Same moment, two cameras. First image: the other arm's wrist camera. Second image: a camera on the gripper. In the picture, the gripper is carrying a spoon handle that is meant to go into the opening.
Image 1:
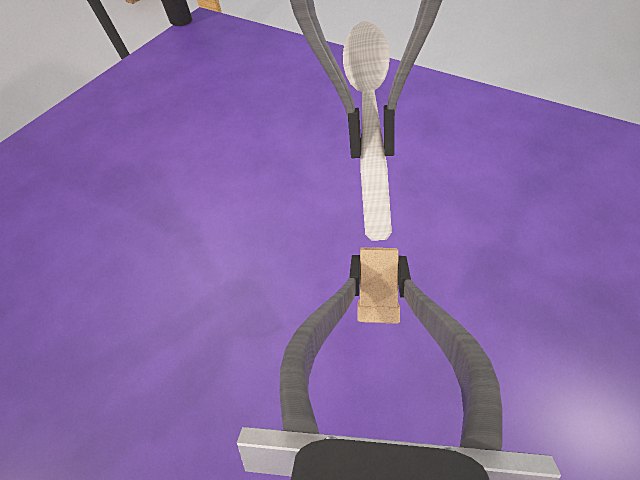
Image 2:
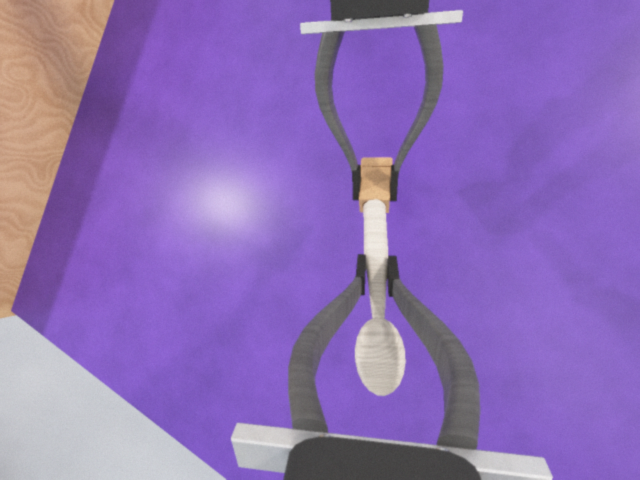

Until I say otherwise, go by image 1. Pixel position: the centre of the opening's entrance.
[378, 248]
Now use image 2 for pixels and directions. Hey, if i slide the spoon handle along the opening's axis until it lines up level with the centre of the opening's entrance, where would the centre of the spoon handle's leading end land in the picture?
[374, 195]
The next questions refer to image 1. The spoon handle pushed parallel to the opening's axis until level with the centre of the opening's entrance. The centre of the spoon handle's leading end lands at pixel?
[378, 251]
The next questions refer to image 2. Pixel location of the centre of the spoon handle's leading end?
[374, 202]
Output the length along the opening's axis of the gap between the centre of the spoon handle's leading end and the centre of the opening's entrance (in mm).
6.9
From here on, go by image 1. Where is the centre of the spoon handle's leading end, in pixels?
[378, 239]
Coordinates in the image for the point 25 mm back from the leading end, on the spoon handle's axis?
[375, 199]
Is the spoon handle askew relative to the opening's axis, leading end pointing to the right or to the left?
right
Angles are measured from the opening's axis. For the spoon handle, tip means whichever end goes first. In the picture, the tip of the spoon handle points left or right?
right
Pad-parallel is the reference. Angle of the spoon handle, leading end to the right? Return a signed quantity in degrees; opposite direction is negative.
3
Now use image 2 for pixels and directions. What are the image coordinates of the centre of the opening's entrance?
[374, 206]
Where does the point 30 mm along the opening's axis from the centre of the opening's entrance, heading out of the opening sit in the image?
[372, 237]
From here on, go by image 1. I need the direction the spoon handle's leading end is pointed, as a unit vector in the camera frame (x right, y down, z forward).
[0.08, 1.00, 0.04]
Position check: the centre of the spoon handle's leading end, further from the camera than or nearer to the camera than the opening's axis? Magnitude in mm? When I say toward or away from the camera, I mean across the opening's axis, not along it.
13.9 mm nearer
